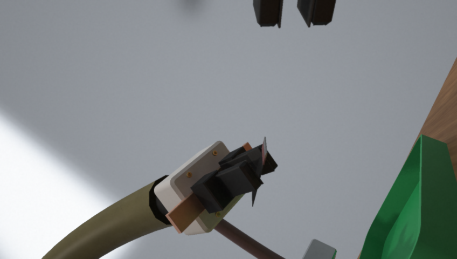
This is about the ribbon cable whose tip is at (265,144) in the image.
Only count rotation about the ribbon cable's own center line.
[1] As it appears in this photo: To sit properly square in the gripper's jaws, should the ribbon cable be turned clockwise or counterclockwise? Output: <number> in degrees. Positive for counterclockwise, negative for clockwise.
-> -33
